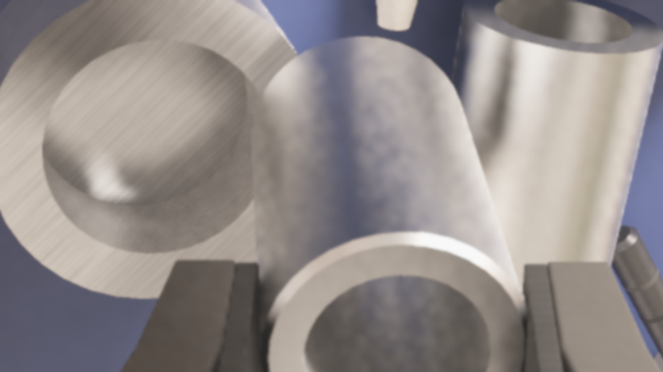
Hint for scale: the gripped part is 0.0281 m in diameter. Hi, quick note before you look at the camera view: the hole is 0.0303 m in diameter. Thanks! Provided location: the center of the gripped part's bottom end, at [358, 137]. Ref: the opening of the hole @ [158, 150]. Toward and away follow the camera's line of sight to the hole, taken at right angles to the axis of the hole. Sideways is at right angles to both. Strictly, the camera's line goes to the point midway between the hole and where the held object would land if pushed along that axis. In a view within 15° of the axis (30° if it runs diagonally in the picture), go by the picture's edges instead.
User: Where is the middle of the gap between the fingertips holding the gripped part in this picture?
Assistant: [390, 324]

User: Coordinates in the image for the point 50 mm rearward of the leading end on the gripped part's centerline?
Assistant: [395, 348]

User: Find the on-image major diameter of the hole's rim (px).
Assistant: 231 px

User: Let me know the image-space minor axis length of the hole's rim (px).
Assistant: 210 px

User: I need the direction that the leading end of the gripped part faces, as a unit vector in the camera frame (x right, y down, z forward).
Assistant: [-0.06, -0.56, 0.83]

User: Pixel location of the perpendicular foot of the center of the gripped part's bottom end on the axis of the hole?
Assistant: [166, 168]

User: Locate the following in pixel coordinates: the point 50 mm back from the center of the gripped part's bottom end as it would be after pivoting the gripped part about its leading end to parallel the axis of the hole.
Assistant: [489, 326]

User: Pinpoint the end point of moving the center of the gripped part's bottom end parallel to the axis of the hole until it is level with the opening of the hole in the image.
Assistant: [346, 121]

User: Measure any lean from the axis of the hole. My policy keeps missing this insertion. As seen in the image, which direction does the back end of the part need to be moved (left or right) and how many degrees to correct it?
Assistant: Right, 11 degrees

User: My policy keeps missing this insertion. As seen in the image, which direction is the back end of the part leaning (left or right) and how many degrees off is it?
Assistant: Left, 11 degrees

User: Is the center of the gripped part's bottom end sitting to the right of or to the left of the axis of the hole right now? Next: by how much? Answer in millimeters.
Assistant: Right, 23.7 mm

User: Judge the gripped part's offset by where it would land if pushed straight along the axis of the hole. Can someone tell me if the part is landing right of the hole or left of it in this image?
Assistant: It's landing right of it.
